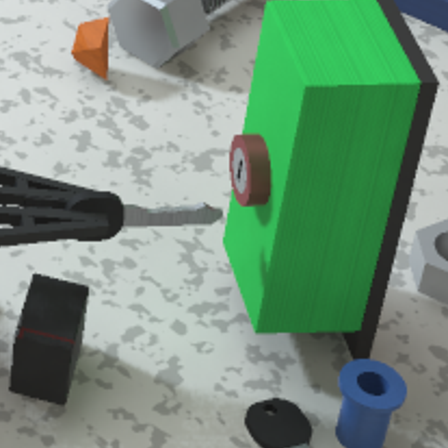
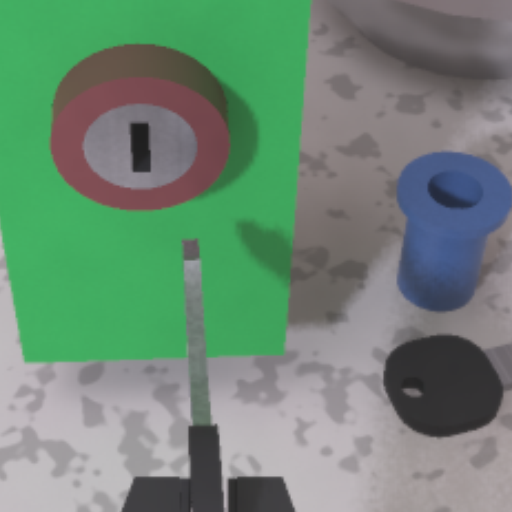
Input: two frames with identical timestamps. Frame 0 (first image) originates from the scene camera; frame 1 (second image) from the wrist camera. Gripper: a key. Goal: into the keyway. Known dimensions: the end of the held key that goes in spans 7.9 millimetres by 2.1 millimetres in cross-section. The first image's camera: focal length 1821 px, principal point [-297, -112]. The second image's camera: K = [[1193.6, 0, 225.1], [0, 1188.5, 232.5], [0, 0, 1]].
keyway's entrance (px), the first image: [239, 170]
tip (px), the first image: [221, 212]
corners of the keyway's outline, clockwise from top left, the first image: [240, 157], [242, 162], [238, 182], [237, 177]
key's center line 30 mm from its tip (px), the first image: [125, 215]
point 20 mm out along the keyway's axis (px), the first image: [175, 172]
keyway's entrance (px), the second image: [140, 147]
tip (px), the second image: [190, 245]
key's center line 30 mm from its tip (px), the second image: [202, 441]
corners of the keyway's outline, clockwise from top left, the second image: [129, 122], [148, 122], [151, 171], [132, 172]
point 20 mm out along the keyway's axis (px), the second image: [140, 267]
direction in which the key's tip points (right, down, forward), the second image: [-0.06, -0.71, 0.70]
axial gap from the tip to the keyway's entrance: 5.5 mm
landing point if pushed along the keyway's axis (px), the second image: [189, 215]
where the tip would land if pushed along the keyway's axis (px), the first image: [239, 212]
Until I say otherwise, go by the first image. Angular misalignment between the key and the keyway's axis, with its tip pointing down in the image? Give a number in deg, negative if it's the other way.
0
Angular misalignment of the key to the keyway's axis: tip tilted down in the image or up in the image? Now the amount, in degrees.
0°
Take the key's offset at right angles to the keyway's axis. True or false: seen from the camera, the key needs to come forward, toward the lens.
True
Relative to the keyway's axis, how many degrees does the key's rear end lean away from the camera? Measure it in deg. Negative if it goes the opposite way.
-1
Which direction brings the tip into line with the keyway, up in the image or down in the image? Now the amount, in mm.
up, 12.7 mm
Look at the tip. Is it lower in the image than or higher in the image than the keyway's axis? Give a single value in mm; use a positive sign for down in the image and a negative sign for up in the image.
12.7
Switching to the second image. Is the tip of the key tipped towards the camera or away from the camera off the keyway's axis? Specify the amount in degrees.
0°
